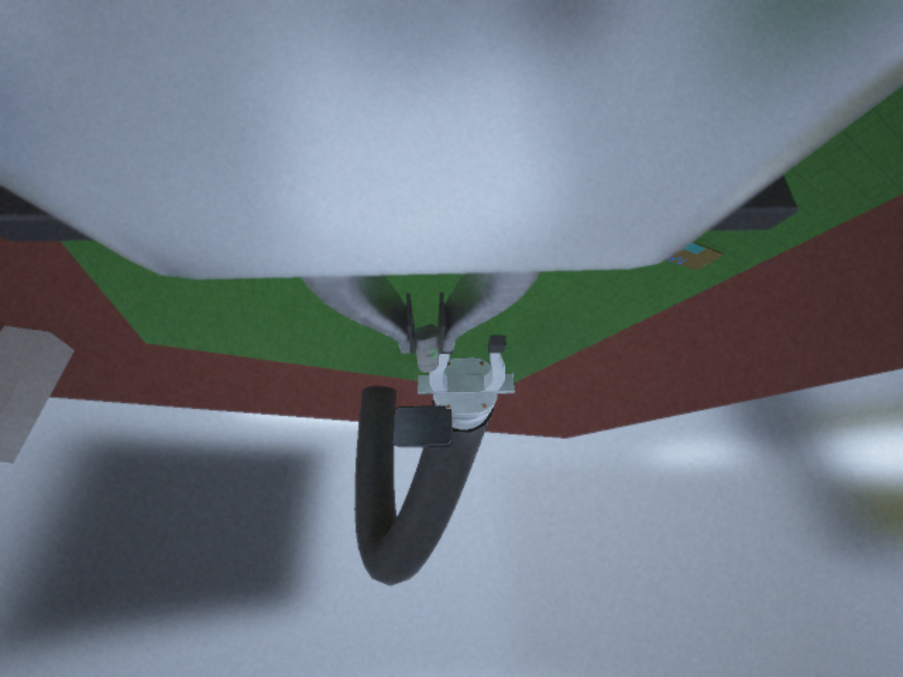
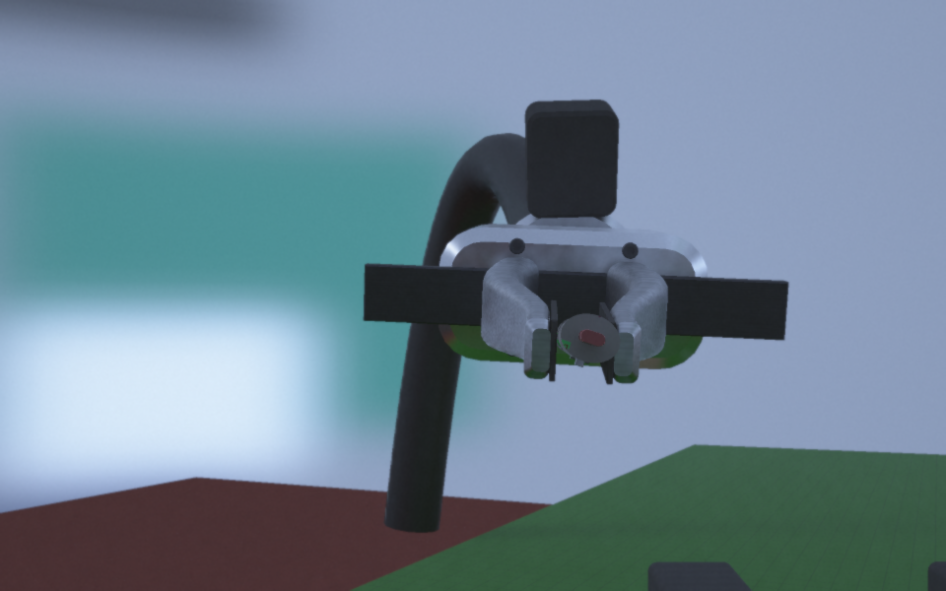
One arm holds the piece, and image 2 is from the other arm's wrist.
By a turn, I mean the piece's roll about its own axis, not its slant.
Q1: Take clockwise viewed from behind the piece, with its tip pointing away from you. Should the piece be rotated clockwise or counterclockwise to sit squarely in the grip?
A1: Clockwise

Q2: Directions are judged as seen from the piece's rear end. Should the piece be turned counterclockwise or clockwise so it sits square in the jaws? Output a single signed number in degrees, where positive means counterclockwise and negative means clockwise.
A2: -16
